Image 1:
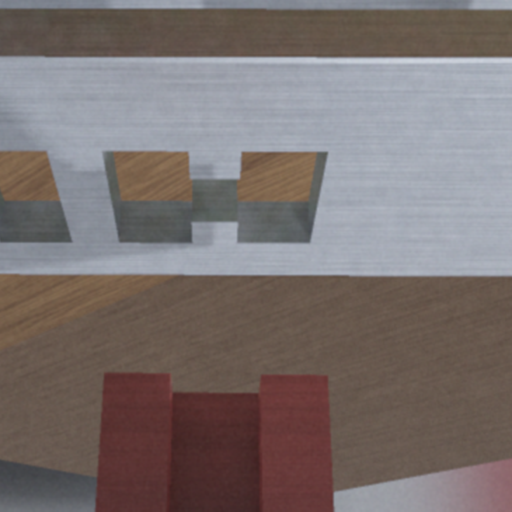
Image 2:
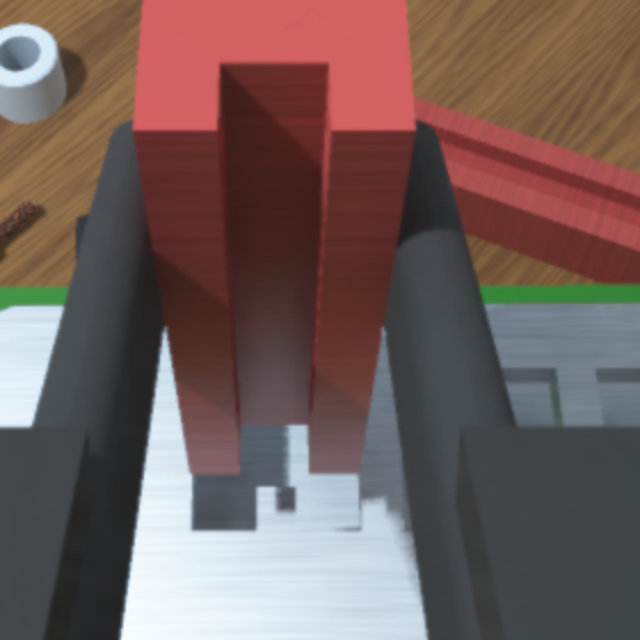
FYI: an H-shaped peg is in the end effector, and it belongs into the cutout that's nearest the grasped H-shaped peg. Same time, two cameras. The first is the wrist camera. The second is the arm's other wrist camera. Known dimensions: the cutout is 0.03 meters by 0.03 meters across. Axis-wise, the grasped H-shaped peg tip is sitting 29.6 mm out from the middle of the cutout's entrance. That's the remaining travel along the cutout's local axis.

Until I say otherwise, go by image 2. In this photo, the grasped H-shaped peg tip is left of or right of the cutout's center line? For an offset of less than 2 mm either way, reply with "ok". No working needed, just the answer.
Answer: ok
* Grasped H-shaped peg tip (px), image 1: [215, 404]
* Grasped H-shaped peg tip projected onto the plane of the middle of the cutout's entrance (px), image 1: [215, 196]
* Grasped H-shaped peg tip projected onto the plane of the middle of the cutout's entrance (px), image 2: [275, 455]
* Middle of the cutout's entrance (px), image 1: [214, 201]
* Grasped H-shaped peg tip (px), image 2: [274, 393]
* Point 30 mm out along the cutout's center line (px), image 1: [214, 410]
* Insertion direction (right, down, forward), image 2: [0.01, 0.57, 0.82]
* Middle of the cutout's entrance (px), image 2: [276, 447]
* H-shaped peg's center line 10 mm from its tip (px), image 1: [214, 485]
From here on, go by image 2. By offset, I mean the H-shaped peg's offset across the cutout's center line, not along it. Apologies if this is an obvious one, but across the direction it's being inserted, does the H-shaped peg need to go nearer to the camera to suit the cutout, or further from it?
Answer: further
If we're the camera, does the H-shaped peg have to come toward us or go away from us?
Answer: away from us
